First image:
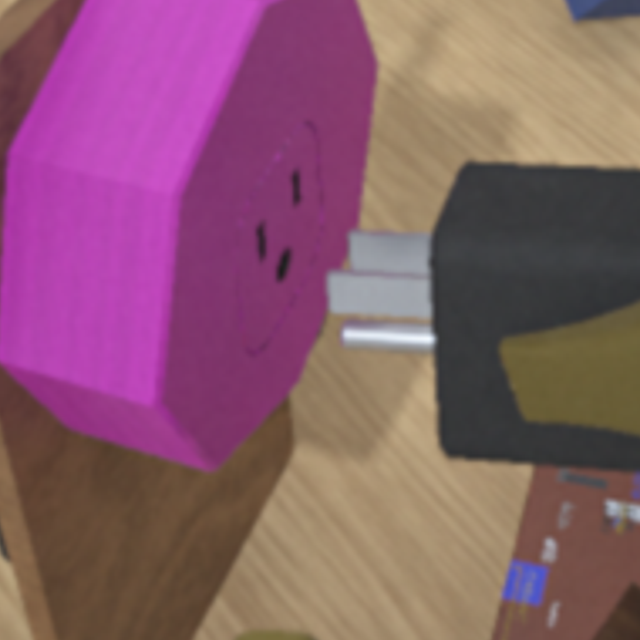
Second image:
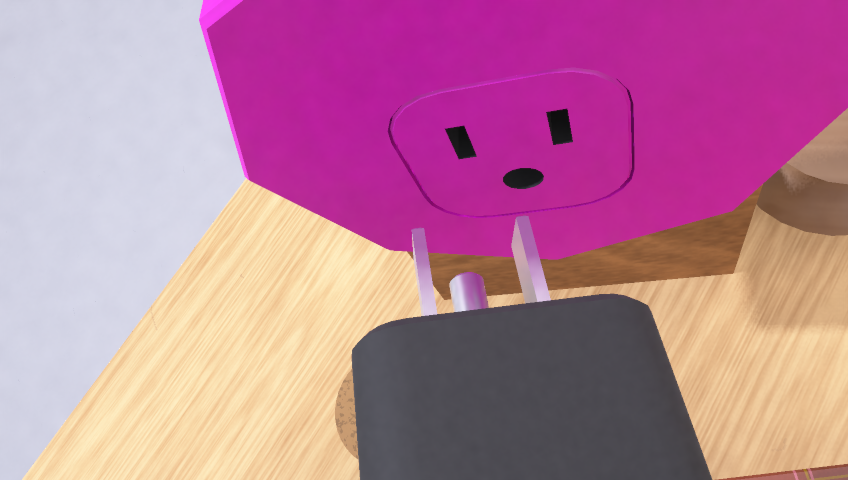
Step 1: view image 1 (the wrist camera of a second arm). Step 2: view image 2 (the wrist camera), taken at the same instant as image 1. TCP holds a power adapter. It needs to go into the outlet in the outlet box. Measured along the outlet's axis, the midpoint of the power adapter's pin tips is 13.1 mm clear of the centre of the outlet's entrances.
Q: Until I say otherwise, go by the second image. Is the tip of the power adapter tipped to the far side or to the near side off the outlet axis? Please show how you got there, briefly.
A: If it were straight, the power adapter would be seen about 66° from end-on
It's seen about 59° from end-on
Its tail end leans 66 - 59 = 7° to the near side, so its tip points to the far side
=> far side
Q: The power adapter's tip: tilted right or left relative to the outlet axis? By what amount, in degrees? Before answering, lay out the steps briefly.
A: Tip at (467, 256)
20 mm back along its center line: (495, 403)
If it were straight, that would be at (469, 411)
The difference has a component of 27.0 px right
At about 8.65 px/mm, that's 27.0 / 8.65 = 3.1 mm
Its tail end leans asin(3.1 / 20) = 9° that way, so its tip points left
=> left, 9°
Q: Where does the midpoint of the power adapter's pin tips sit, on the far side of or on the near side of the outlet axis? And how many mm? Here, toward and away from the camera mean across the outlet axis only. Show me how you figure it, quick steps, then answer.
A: The second image: tip at (467, 256), outlet at (516, 156)
The first image: tip at (341, 299), outlet at (281, 238)
Let g be the gap along the axis, d the offset away from the second image's camera, and s the offset to the right in the second image
s ≈ -6.9 mm
In the second image it looks 12.5 mm out along the axis: 0.84 g + 0.54 d + 0.03 s = 12.5
In the first image it looks 6.7 mm across the axis (down is positive): 0.79 d - 0.61 s = 6.7
Solving: g = 13.1 mm, d = 3.2 mm
=> far side, 3.2 mm
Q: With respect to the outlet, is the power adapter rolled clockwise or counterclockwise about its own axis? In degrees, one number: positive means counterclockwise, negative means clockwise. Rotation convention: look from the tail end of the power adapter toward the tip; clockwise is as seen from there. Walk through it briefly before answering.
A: Across its tip, its midline runs from (413, 263) to (520, 250)
Matched to the outlet, that would run from (416, 270) to (519, 242)
So it's rolled about 16° clockwise
=> -16
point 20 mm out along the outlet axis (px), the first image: (401, 269)
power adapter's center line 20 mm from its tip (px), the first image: (471, 307)
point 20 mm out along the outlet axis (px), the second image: (524, 296)
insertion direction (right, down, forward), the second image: [0.02, -0.90, 0.43]
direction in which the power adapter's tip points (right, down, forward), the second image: [-0.13, -0.82, 0.55]
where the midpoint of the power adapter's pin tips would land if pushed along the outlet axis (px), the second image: (465, 171)
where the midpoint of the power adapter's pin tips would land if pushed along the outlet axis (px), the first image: (261, 278)
